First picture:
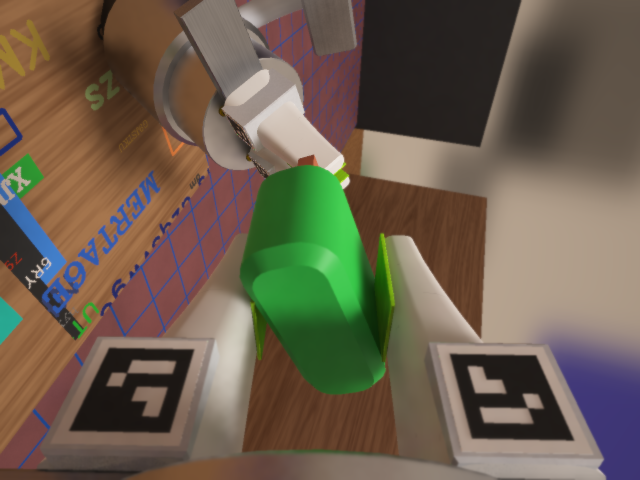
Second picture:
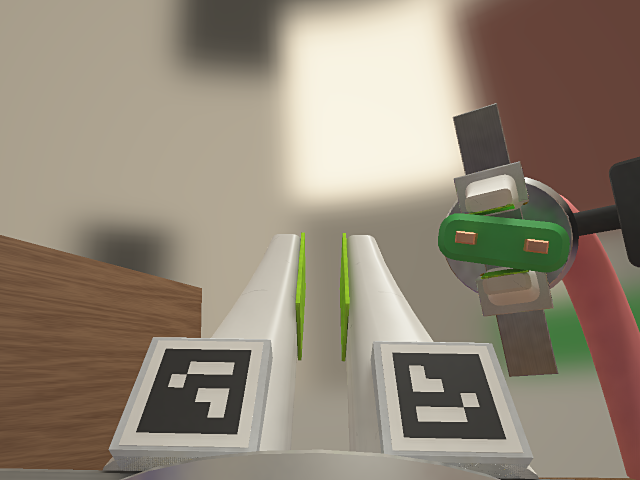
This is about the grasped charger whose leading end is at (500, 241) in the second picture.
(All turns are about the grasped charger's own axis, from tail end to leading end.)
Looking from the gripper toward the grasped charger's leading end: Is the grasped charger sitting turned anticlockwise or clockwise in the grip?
anticlockwise

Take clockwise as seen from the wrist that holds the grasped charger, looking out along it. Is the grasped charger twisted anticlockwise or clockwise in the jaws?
anticlockwise

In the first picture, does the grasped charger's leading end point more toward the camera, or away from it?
away

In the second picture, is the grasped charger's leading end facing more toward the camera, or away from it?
toward

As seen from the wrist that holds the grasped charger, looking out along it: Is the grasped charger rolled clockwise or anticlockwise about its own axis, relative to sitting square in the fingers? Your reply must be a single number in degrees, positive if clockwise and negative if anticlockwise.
-19

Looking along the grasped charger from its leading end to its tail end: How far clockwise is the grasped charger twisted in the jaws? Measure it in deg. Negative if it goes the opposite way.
19
